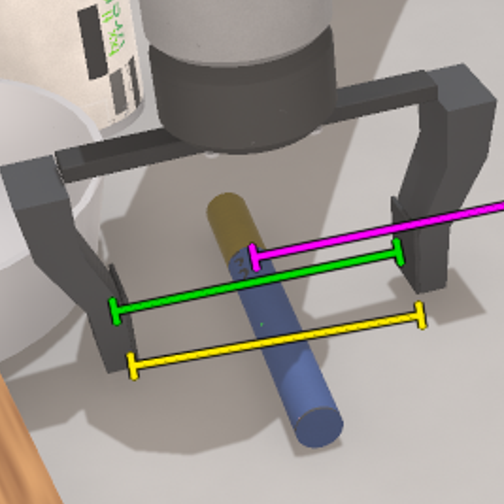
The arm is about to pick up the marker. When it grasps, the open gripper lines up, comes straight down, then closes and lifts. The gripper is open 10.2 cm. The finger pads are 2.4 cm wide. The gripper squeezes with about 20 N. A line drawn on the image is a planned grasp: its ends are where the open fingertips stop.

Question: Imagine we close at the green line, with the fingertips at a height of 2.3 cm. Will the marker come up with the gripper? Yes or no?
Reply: No
